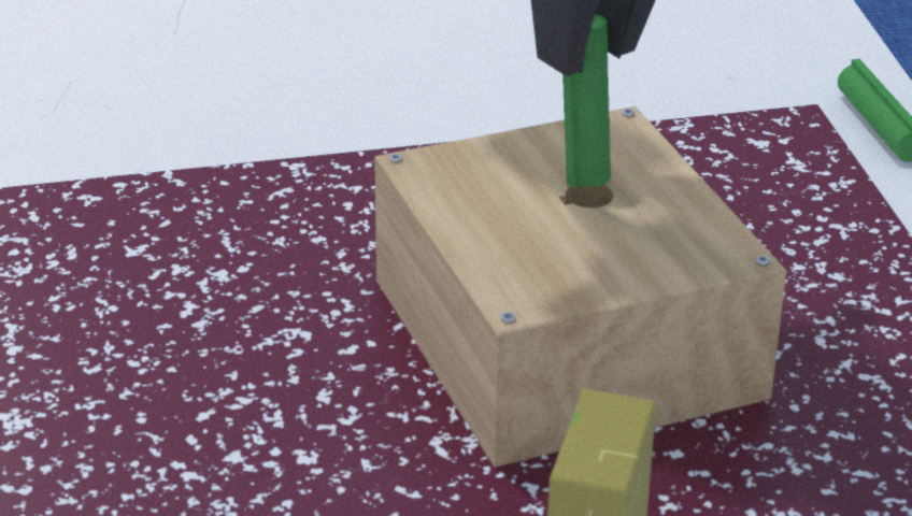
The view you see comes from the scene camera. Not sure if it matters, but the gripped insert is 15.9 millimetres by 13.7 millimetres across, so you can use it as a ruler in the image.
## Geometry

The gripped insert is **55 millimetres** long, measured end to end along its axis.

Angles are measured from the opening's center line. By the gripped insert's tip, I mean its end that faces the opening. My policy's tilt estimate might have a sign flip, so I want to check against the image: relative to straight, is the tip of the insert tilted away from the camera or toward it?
The tip is tilted toward the camera.
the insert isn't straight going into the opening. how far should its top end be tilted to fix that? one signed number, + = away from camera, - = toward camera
-6°
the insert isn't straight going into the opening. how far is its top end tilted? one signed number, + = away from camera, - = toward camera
+6°
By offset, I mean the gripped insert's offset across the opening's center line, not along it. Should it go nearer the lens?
Yes
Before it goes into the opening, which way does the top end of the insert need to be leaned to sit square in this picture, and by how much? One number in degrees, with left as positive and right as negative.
-4°
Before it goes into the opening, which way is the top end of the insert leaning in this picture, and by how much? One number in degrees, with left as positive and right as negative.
4°
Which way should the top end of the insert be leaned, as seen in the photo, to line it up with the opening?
Right
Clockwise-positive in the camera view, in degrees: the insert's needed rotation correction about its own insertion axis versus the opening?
20°
